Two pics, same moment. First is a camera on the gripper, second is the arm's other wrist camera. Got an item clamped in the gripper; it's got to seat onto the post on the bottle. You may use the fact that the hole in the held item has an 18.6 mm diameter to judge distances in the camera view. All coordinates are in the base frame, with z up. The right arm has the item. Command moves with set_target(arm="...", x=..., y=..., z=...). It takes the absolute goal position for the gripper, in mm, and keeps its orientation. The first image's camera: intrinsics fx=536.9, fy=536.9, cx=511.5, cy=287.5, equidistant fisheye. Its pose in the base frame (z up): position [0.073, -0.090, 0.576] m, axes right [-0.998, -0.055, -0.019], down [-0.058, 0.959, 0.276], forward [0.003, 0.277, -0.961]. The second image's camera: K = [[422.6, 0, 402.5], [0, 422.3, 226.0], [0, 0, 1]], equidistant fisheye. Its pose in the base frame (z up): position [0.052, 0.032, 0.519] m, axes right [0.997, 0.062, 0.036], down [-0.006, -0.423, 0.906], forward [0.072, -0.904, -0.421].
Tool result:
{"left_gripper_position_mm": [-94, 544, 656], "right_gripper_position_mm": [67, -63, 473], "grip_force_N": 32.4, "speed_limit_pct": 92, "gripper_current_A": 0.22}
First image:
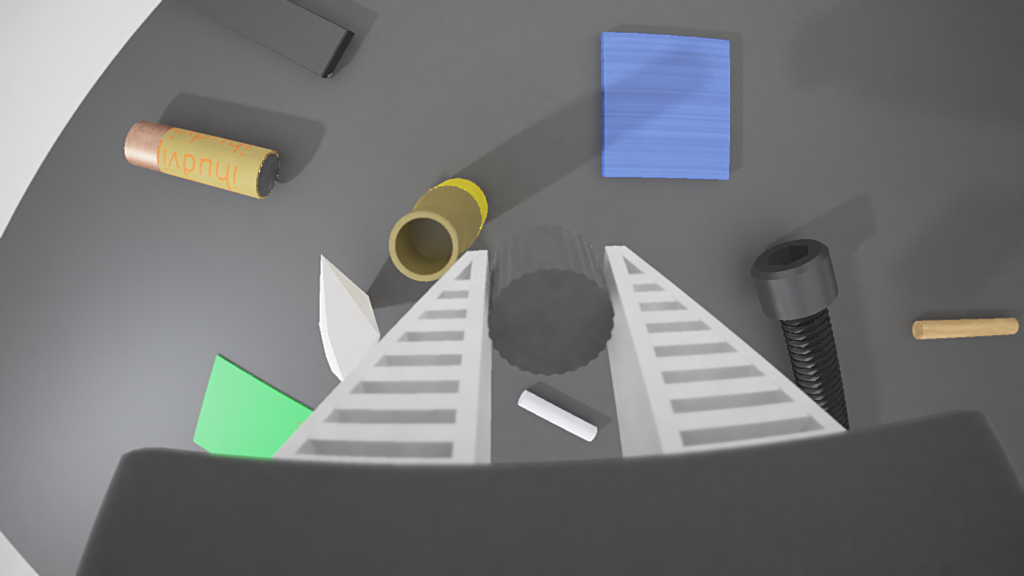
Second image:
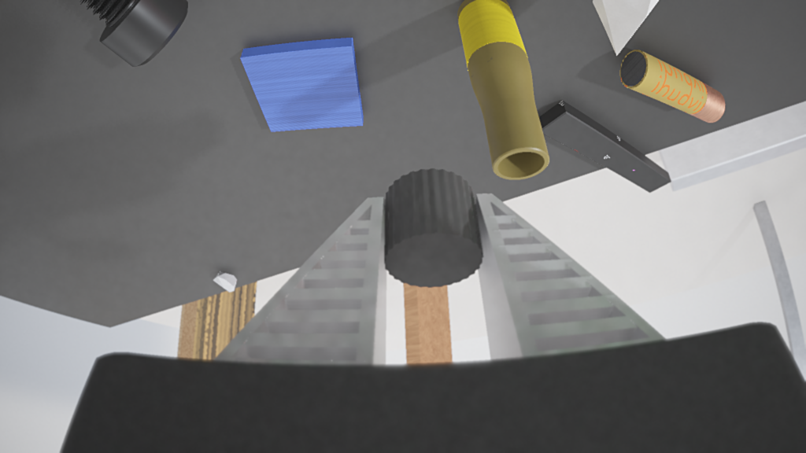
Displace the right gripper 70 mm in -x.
set_target(arm="right", x=-3, y=-63, z=473)
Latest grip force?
32.4 N
